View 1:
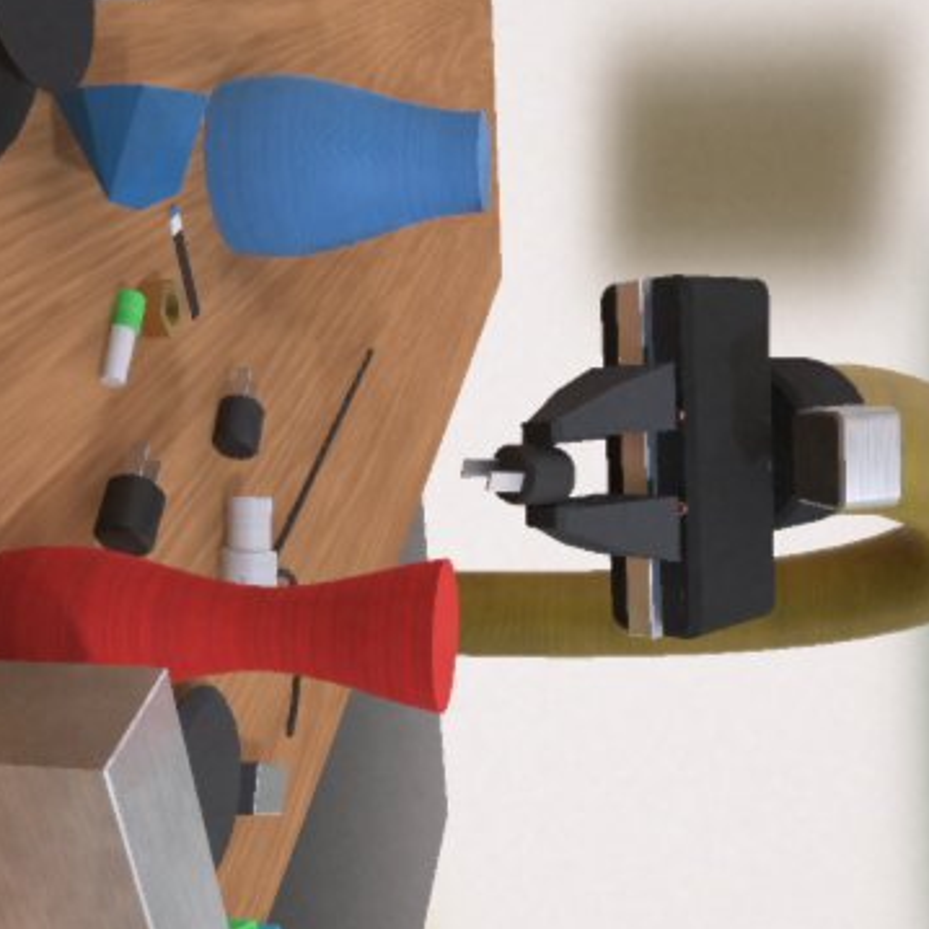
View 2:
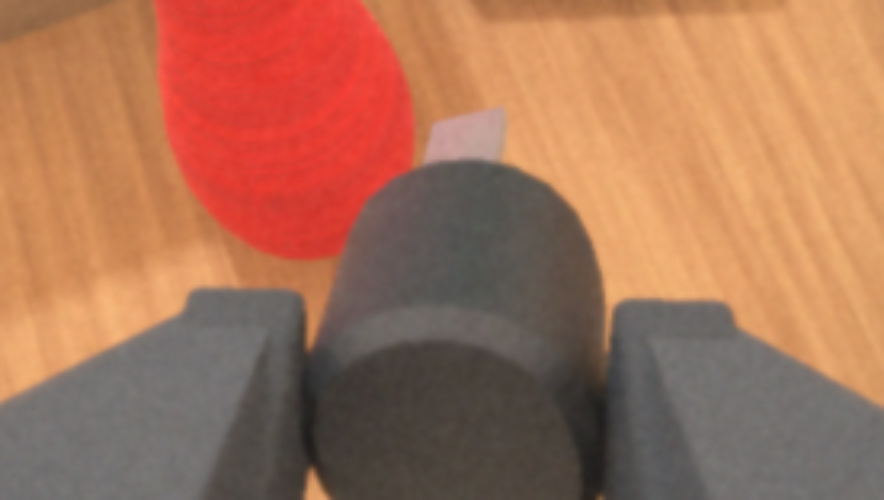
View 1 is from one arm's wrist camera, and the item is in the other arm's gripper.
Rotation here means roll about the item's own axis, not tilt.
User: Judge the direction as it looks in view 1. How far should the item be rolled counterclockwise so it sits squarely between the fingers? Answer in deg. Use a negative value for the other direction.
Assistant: 19

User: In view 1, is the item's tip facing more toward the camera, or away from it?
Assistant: Toward

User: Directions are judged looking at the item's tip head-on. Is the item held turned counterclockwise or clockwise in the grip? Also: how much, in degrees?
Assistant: 19° clockwise

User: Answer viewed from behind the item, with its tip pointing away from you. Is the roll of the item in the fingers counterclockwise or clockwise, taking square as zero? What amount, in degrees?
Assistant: 19° counterclockwise

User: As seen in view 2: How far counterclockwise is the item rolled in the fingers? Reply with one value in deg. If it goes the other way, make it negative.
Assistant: 19

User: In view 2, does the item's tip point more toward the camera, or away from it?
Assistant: Away
